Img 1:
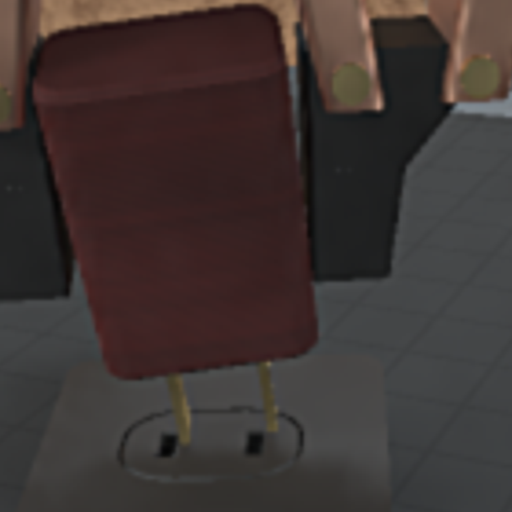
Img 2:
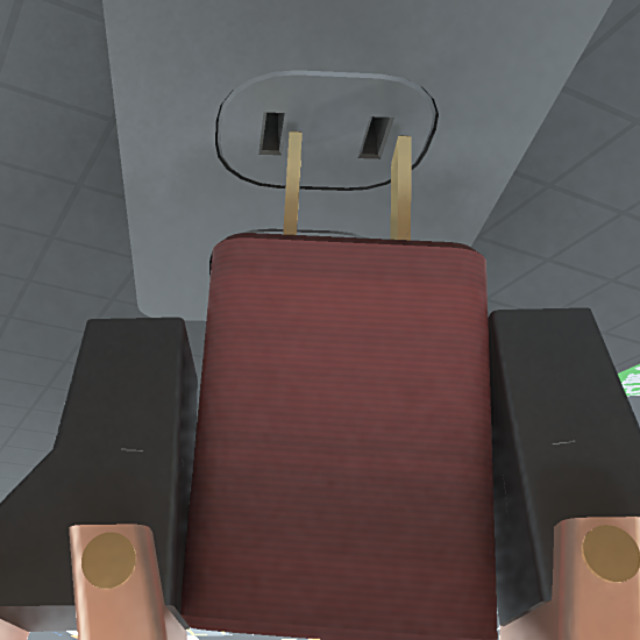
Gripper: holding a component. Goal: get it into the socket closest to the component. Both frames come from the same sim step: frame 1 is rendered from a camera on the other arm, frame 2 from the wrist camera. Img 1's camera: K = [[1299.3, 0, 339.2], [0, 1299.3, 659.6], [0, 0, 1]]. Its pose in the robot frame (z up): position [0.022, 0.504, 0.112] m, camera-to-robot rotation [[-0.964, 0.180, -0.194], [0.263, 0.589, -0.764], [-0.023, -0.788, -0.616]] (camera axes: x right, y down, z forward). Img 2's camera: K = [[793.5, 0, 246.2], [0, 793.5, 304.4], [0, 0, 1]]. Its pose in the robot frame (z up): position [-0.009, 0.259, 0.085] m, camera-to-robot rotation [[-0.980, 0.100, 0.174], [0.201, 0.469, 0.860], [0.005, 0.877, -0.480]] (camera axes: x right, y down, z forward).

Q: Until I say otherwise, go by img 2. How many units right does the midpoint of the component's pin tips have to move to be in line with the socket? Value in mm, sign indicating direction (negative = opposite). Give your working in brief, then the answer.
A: Leading end at (347, 145), socket at (324, 136)
Gap along the axis ≈ 2.1 mm
Pushed straight in, it lands at (346, 132)
Its miss has a component of 22.6 px right
Scale that way ≈ 8.23 px/mm
Offset = 22.6 / 8.23 = 2.7 mm
=> -2.7

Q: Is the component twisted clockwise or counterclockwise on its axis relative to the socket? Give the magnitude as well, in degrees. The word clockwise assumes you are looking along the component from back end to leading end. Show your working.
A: Across its leading end, its midline runs from (289, 143) to (407, 147)
Matched to the socket, that would run from (289, 140) to (406, 150)
So it's rolled about 6° counterclockwise
=> counterclockwise, 6°

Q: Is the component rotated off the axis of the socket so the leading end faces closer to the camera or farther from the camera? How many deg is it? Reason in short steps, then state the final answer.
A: If it were straight, the component would be seen about 50° from end-on
It's seen about 59° from end-on
Its back end leans 59 - 50 = 9° farther from the camera, so its leading end points closer to the camera
=> closer, 9°

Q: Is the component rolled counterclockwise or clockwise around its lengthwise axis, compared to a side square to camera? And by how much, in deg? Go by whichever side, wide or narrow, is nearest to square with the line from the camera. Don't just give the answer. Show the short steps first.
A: Across its leading end, its midline runs from (289, 143) to (407, 147)
Square to the camera, that would run from (289, 145) to (407, 146)
So it's rolled about 3° clockwise
=> clockwise, 3°

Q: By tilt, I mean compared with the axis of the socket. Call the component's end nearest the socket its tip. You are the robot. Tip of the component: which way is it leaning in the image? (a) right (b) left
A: a

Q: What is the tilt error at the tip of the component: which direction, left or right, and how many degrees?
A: Right, 6°
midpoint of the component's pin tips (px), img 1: (228, 426)
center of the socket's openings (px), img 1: (211, 442)
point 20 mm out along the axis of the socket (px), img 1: (199, 313)
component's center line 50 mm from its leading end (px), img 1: (165, 87)
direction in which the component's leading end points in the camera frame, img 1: [0.09, 0.67, 0.74]
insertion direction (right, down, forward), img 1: [0.02, 0.79, 0.62]
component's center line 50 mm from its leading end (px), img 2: (333, 582)
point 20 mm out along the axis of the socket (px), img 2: (333, 276)
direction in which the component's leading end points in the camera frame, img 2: [0.07, -0.94, 0.33]
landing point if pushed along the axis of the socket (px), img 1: (229, 439)

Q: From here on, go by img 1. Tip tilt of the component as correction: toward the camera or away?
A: As correction, the tip should be tilted 9° toward the camera.

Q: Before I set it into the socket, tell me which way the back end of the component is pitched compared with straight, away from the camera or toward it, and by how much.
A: Toward the camera by 9°

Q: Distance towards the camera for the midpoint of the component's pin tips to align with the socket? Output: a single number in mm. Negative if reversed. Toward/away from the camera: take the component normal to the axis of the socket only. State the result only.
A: 0.7

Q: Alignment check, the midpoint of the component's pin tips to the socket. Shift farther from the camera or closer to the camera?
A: closer

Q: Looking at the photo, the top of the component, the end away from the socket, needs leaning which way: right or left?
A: right

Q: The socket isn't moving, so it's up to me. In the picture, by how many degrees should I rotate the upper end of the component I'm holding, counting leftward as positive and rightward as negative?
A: -5°
